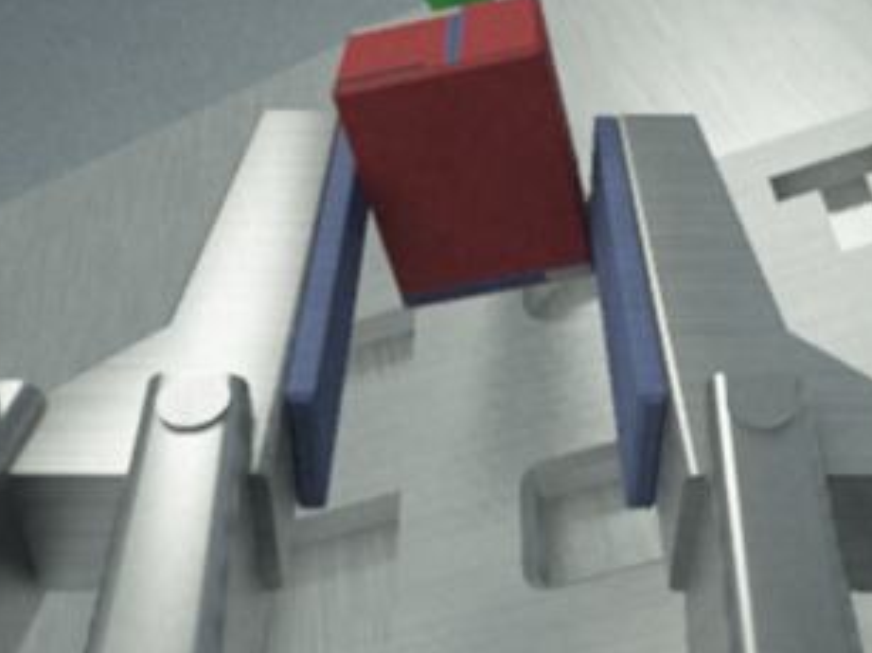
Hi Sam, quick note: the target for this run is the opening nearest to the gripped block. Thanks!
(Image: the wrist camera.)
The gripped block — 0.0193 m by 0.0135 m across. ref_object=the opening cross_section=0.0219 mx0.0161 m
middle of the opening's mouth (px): (612, 504)
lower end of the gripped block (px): (500, 256)
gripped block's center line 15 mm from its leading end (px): (464, 131)
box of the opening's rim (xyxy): [529, 431, 705, 582]
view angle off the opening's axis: 39 degrees
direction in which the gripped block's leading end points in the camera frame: [0.23, 0.86, 0.46]
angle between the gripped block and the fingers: 93 degrees
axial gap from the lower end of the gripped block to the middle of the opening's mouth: 47 mm
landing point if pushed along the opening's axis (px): (642, 515)
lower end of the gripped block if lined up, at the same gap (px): (466, 250)
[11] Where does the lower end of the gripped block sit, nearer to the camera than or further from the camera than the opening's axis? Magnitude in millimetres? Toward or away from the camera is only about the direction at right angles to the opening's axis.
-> 4 mm nearer
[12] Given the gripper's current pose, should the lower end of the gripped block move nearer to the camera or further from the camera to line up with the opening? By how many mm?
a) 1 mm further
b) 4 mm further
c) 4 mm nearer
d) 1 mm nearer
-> b
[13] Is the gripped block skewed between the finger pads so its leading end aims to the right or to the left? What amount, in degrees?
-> 14 degrees right
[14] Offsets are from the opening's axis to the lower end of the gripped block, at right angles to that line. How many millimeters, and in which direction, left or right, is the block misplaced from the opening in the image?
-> 3 mm, right
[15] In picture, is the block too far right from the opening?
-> Yes
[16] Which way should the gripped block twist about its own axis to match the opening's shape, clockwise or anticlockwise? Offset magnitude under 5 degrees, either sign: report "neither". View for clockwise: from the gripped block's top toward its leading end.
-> neither
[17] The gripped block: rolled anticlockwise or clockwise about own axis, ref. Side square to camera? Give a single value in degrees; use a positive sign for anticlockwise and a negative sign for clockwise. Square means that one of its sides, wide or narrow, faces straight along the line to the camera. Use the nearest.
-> -9
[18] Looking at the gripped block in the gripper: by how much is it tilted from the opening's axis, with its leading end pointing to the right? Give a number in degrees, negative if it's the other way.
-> -11
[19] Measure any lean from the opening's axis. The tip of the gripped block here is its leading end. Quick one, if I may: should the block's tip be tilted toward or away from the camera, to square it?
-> Away
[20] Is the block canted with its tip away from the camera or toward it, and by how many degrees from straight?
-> Tip toward the camera, 4°
